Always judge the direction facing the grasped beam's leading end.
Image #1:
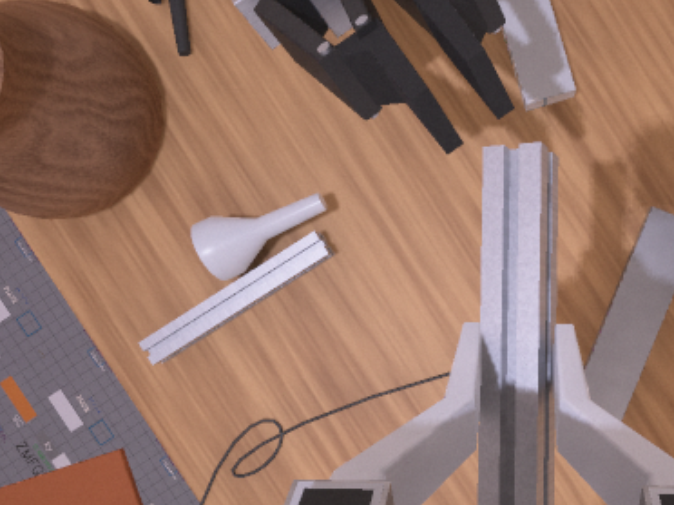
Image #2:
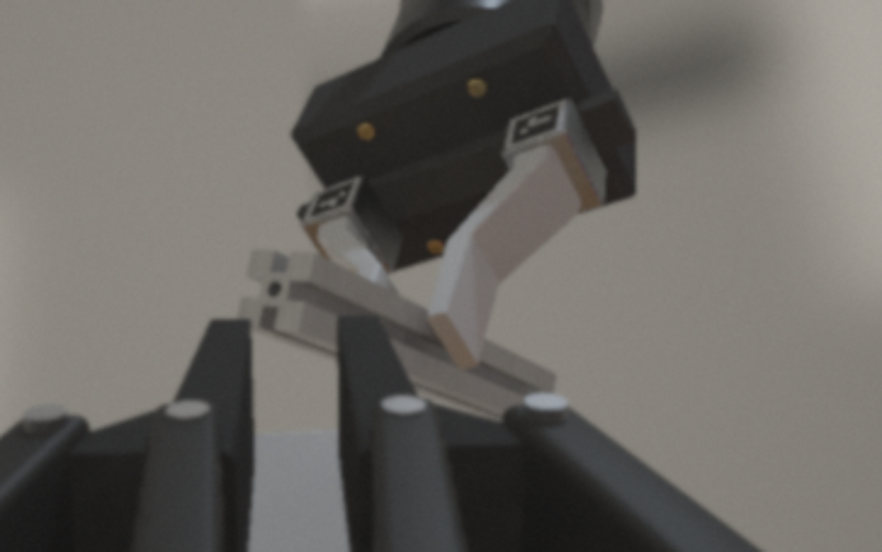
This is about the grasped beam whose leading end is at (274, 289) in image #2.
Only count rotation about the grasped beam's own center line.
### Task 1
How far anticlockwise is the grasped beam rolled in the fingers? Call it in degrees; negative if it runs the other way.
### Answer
-19
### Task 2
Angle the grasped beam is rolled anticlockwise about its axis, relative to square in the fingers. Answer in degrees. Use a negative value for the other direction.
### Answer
-19
